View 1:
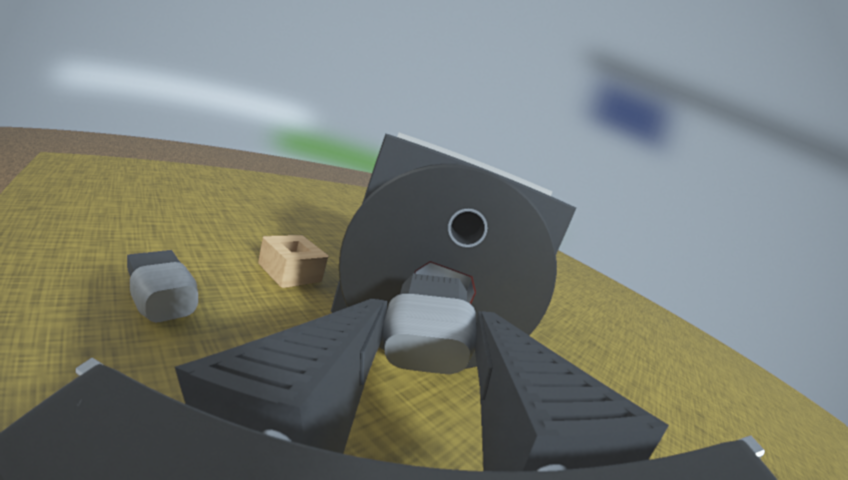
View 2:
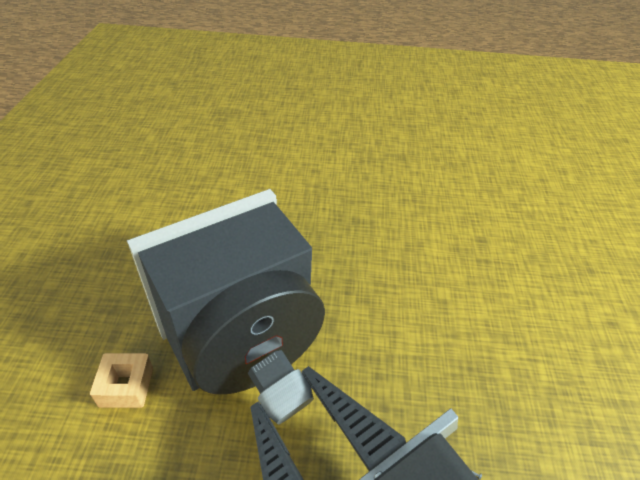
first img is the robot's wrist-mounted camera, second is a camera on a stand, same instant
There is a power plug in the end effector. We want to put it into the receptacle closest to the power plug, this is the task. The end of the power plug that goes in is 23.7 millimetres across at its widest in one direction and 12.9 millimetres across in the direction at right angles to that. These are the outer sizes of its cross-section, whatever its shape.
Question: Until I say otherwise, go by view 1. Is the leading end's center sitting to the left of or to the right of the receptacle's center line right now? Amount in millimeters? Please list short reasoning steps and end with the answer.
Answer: Leading end at (434, 290), receptacle at (444, 285)
Gap along the axis ≈ 8.4 mm
Pushed straight in, it lands at (435, 281)
Its miss has a component of 9.3 px to the left
Scale that way ≈ 2.54 px/mm
Offset = 9.3 / 2.54 = 3.7 mm
Final answer: 3.7 mm left

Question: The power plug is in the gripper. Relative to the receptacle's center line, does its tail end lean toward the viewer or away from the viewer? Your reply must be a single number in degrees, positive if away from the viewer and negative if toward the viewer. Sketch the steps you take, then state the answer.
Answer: If it were straight, the power plug would be seen about 23° from end-on
It's seen about 34° from end-on
Its tail end leans 34 - 23 = 11° away from the viewer, so its leading end points toward the viewer
Final answer: 11

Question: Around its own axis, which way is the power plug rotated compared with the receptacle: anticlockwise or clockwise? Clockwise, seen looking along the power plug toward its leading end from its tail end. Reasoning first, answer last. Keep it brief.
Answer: Across its leading end, its midline runs from (402, 286) to (466, 293)
Matched to the receptacle, that would run from (404, 280) to (464, 300)
So it's rolled about 14° anticlockwise
Final answer: Anticlockwise

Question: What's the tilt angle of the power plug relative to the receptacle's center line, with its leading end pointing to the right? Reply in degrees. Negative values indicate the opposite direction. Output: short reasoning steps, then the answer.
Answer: Leading end at (434, 290)
30 mm back along its center line: (428, 346)
If it were straight, that would be at (429, 330)
The difference has a component of 0.5 px to the left
At about 3.41 px/mm, that's 0.5 / 3.41 = 0.1 mm
Its tail end leans asin(0.1 / 30) = 0° that way
Final answer: 0
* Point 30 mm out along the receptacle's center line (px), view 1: (442, 321)
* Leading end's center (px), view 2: (265, 361)
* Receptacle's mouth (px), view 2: (264, 348)
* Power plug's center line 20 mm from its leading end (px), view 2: (282, 390)
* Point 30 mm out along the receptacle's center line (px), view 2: (288, 387)
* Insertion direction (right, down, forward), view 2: [-0.54, -0.62, 0.57]
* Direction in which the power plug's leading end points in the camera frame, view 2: [-0.56, -0.72, 0.41]
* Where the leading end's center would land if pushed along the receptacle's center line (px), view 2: (258, 351)

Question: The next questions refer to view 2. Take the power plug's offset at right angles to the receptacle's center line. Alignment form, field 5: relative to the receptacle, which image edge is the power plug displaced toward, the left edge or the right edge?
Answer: Left edge

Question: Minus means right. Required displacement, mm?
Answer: -3.7 mm
